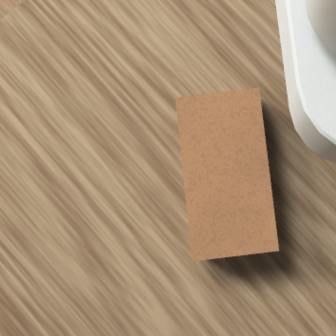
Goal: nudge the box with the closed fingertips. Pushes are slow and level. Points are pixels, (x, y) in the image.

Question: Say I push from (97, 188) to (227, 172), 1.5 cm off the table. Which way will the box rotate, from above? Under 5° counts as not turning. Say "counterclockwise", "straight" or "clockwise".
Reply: straight
